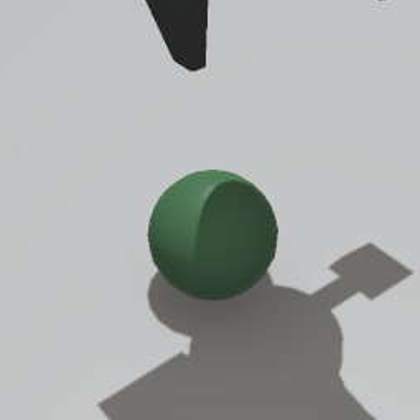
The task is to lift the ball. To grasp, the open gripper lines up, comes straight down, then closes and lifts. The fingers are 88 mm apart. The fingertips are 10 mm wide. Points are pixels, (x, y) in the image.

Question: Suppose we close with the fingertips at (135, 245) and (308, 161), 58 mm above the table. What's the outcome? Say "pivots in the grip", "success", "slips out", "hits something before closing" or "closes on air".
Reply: closes on air
